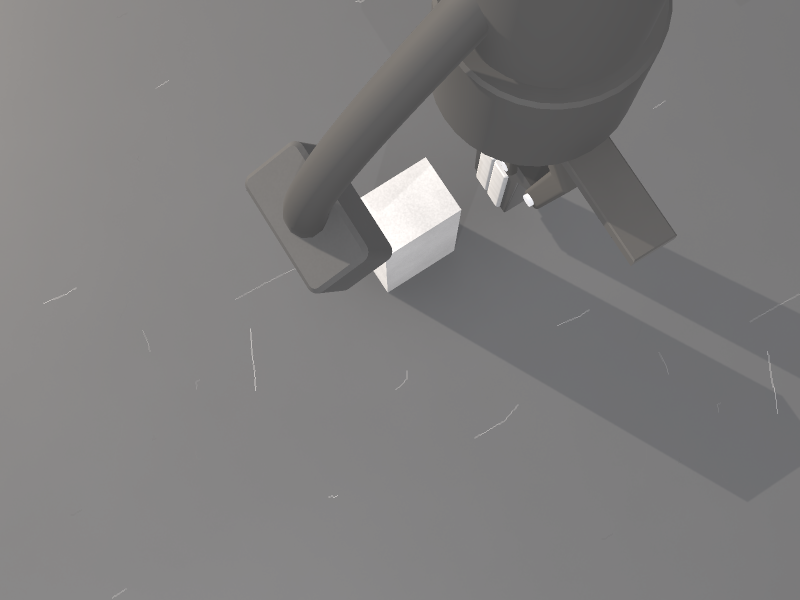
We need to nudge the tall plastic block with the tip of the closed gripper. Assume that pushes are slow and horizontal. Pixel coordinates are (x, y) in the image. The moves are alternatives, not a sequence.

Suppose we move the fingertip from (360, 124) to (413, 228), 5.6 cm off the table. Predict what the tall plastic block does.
It starts to tip over.

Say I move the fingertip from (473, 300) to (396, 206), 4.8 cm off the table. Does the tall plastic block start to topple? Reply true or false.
true

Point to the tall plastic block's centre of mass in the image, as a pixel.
(405, 228)
